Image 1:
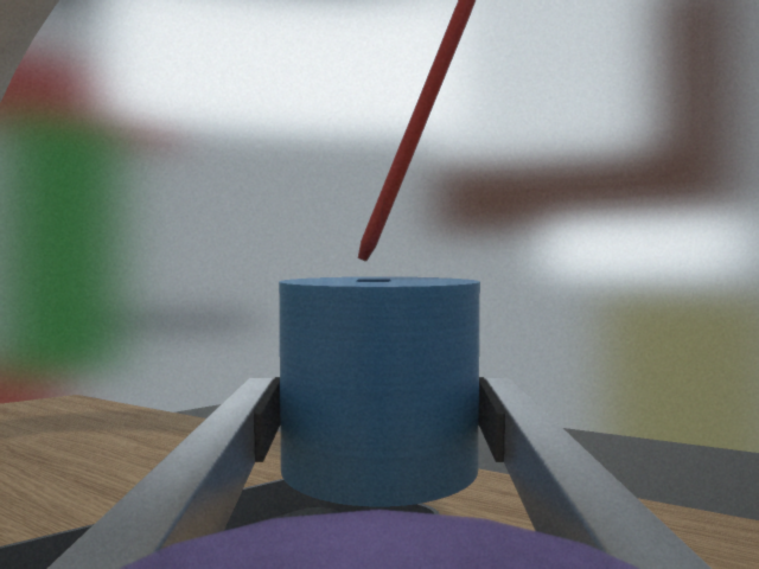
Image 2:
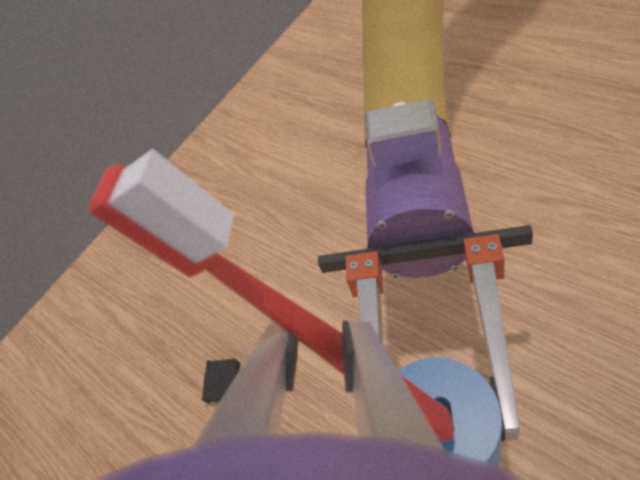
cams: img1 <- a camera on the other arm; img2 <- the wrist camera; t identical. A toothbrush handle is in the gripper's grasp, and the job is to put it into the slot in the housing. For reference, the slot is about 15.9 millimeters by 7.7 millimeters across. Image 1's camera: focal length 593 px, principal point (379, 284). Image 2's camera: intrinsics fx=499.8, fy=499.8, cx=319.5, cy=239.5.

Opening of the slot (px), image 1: (373, 280)
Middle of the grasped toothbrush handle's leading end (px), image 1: (362, 258)
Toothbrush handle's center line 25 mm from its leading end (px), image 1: (403, 158)
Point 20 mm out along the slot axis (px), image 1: (373, 191)
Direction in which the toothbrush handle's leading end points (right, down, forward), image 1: [-0.38, 0.92, 0.11]
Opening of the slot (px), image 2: (441, 418)
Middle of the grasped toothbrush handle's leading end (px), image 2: (450, 428)
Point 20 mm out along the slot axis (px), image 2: (436, 399)
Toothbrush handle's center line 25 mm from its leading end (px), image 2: (414, 403)
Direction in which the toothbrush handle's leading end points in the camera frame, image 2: [0.61, 0.54, 0.58]
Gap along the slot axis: 0.0048 m
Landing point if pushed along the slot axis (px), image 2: (451, 432)
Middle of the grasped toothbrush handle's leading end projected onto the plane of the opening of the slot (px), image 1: (362, 279)
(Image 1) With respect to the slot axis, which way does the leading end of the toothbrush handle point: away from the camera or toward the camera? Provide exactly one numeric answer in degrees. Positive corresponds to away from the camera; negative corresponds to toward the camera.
4.4
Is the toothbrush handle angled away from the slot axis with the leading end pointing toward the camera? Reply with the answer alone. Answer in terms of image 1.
No
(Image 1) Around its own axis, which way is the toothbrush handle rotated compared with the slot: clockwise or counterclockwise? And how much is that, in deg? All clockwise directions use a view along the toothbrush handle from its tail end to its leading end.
0.0 degrees
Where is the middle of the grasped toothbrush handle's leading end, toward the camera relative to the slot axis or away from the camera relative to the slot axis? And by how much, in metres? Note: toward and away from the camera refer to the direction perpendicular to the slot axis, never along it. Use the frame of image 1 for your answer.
0.0052 m away
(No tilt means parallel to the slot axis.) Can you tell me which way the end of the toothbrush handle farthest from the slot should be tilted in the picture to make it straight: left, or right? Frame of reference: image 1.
Left
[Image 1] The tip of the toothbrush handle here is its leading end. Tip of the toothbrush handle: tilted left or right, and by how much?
Left by 22.1°
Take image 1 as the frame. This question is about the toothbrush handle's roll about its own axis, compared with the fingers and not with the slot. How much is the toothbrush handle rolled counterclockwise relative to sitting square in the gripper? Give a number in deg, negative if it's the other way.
-2.6
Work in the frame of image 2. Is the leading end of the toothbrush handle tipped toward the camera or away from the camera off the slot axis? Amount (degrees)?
6.5 degrees toward
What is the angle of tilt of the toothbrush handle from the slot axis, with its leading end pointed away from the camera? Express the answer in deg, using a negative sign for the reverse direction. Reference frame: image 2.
-6.5
